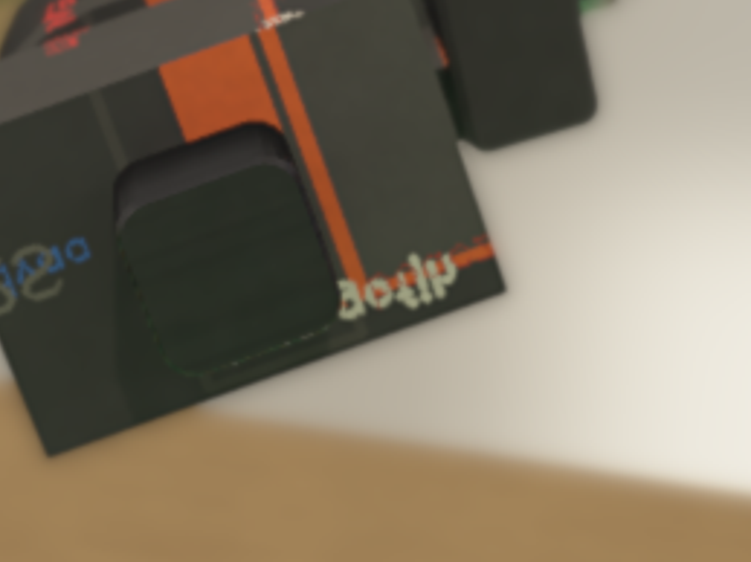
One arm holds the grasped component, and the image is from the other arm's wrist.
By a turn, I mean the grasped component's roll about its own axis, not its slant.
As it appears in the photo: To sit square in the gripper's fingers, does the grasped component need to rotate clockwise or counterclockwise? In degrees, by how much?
Clockwise, 6°
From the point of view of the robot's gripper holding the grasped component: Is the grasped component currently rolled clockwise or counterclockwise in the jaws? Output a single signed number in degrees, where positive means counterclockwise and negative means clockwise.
-6
